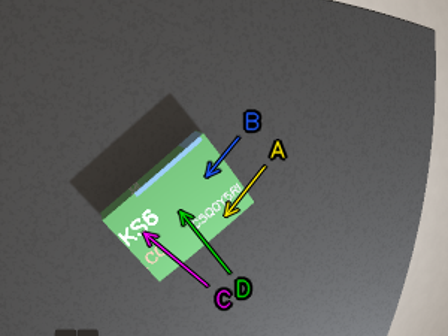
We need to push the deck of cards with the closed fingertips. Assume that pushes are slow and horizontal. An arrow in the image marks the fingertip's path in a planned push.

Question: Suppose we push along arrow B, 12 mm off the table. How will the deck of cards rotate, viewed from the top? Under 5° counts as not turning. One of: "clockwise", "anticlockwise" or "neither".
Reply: neither
